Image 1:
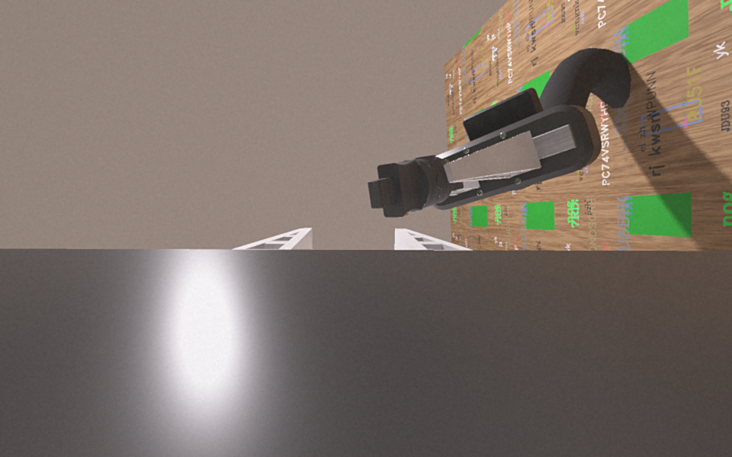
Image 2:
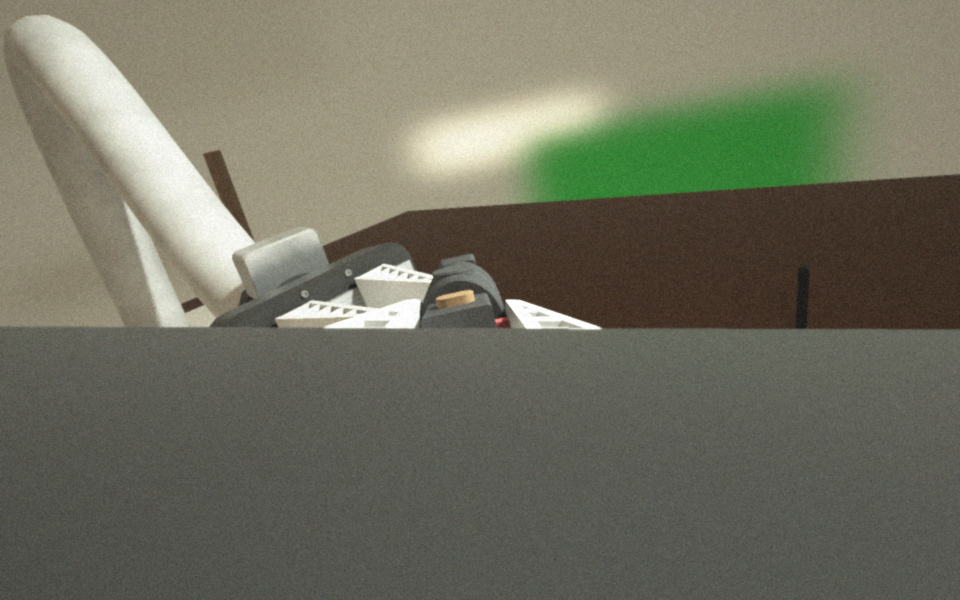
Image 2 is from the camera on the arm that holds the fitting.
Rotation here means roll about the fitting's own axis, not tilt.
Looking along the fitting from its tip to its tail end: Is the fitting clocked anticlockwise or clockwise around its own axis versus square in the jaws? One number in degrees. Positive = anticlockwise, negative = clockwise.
-13
